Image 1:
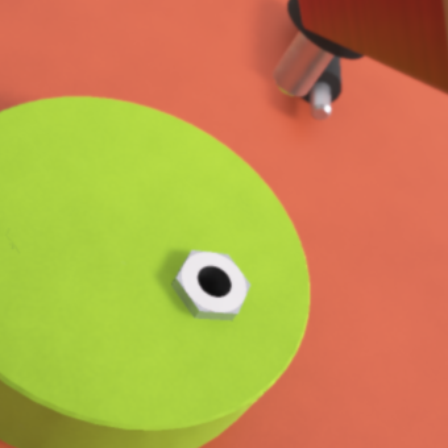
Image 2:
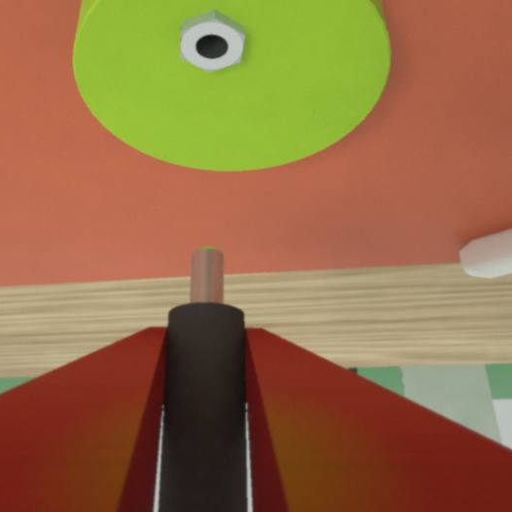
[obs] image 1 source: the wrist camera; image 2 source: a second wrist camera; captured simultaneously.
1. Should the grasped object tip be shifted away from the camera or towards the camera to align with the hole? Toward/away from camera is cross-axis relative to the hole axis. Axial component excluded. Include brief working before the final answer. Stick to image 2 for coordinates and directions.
Image 2: tip at [207, 251], hole at [211, 46]
Image 1: tip at [287, 85], hole at [214, 281]
Let g be the gap along the axis, d the offset away from image 2's camera, and s the offset to the right in image 2
s ≈ -0.1 mm
In image 2 it looks 32.6 mm out along the axis: 0.7 g + 0.72 d = 32.6
In image 1 it looks -8.6 mm across the axis (right is positive): -0.96 d - 0.29 s = -8.6
Solving: g = 37.3 mm, d = 9.0 mm
Answer: Towards

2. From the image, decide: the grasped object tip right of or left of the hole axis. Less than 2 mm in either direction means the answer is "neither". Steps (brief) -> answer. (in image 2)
Tip at [207, 251], hole at [211, 46]
Gap along the axis ≈ 37.5 mm
Pushed straight in, it lands at [210, 80]
Its miss has a component of 0.5 px left
Scale that way ≈ 5.19 px/mm
Offset = 0.5 / 5.19 = 0.1 mm
Answer: neither

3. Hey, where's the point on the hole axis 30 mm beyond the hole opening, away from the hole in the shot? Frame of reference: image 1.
[303, 167]

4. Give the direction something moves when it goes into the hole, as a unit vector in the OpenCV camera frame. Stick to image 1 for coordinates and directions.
[-0.52, 0.63, 0.57]

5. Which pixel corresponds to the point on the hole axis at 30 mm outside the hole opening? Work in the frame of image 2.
[209, 184]

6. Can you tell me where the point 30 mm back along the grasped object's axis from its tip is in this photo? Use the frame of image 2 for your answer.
[204, 445]

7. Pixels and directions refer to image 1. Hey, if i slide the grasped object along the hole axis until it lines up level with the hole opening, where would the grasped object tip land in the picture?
[181, 240]
